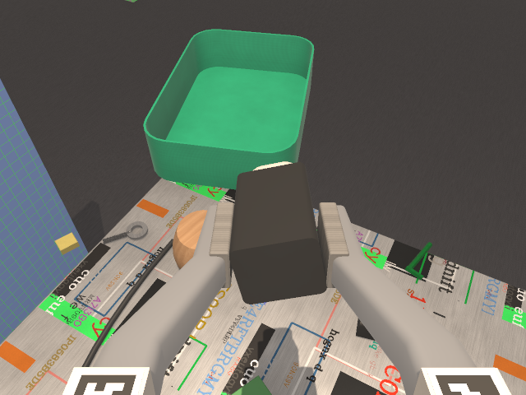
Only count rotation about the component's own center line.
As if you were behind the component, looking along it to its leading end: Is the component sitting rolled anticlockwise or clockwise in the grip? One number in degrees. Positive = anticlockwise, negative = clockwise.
12

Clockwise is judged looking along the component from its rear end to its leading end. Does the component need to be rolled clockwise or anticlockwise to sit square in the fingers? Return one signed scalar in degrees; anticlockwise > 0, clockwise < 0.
-12

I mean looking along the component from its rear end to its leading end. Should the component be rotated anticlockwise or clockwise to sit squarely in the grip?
clockwise

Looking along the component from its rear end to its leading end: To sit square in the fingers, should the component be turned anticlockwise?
no
